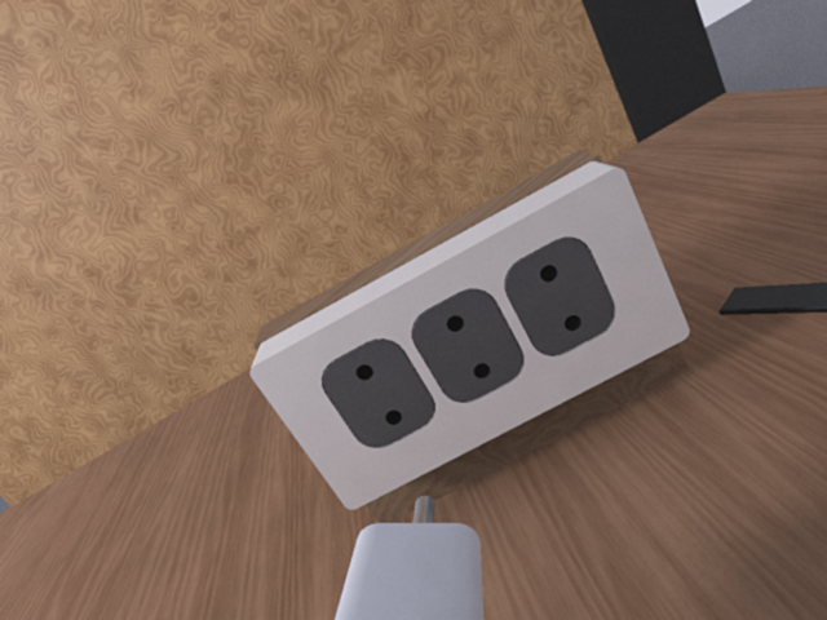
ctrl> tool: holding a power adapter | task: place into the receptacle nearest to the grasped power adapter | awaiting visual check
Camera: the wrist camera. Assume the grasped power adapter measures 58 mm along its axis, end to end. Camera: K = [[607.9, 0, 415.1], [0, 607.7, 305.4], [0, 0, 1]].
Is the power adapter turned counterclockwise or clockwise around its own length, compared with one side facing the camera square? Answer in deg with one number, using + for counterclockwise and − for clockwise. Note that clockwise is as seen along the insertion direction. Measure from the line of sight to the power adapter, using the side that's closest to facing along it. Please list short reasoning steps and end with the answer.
Across its tip, its midline runs from (418, 541) to (437, 541)
Square to the camera, that would run from (418, 540) to (437, 543)
So it's rolled about 8° counterclockwise
Answer: 8
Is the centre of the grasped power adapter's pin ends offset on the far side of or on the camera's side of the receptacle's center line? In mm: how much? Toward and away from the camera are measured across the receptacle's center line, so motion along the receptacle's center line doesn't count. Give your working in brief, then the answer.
Tip at (427, 541), receptacle at (379, 395)
Gap along the axis ≈ 67.9 mm
Pushed straight in, it lands at (406, 397)
Its miss has a component of 5.3 px away from the camera
Scale that way ≈ 2.75 px/mm
Offset = 5.3 / 2.75 = 1.9 mm
Answer: Far side, 1.9 mm
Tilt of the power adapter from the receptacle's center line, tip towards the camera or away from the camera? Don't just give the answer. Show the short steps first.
Tip at (427, 541)
20 mm back along its center line: (421, 607)
If it were straight, that would be at (438, 614)
The difference has a component of 8.4 px towards the camera
At about 4.1 px/mm, that's 8.4 / 4.1 = 2.0 mm
Its back end leans asin(2.0 / 20) = 6° that way, so its tip points away from the camera
Answer: Away
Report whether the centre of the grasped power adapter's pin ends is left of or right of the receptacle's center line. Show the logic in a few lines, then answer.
Tip at (427, 541), receptacle at (379, 395)
Gap along the axis ≈ 67.9 mm
Pushed straight in, it lands at (406, 397)
Its miss has a component of 26.3 px right
Scale that way ≈ 3.08 px/mm
Offset = 26.3 / 3.08 = 8.5 mm
Answer: Right
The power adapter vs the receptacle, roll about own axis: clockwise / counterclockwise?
Clockwise
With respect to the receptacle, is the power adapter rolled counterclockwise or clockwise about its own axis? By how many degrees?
Clockwise, 25°
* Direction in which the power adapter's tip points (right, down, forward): [0.08, -0.24, 0.97]
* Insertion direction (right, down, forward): [-0.09, -0.33, 0.94]
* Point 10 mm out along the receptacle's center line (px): (380, 410)
